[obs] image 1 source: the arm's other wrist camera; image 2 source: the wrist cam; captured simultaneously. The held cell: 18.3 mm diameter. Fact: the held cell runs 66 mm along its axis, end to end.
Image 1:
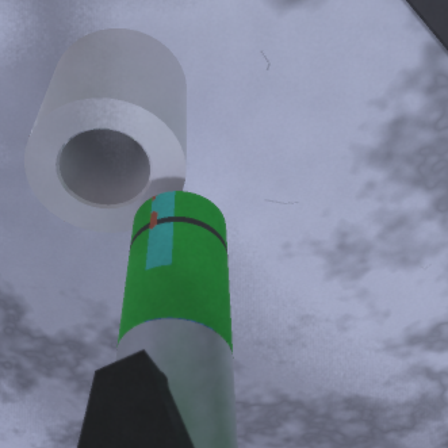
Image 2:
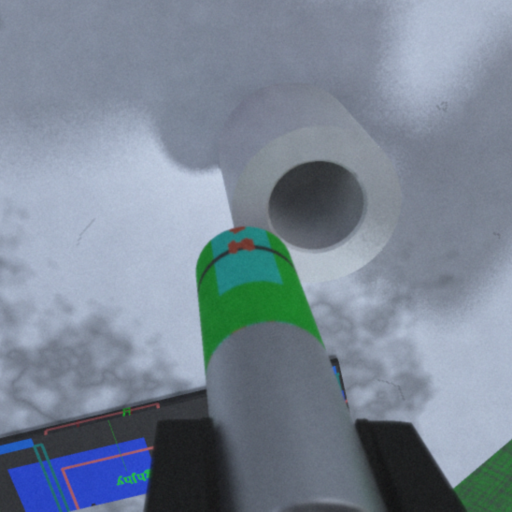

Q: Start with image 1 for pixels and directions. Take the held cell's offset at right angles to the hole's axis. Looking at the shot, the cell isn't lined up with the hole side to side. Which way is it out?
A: Right
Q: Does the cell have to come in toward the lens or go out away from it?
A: in
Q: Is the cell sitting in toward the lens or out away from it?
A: out
